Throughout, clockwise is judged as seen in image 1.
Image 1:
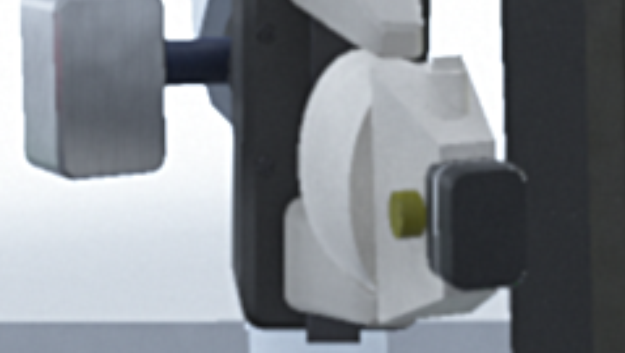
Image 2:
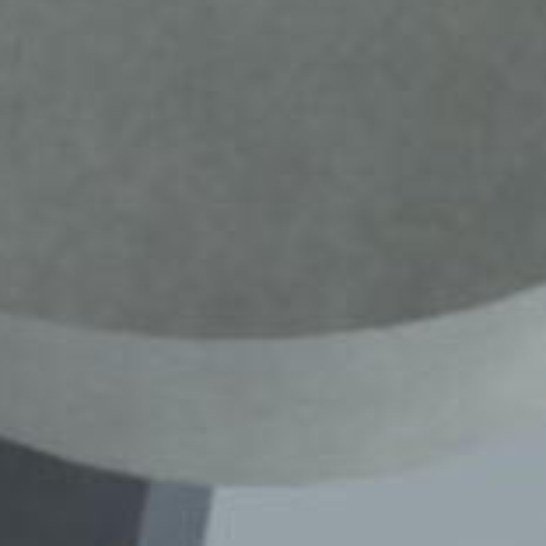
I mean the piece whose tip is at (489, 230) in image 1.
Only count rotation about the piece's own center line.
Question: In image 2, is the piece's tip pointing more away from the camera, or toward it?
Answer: Away
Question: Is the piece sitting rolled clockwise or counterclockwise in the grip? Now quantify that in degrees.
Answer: Counterclockwise, 3°
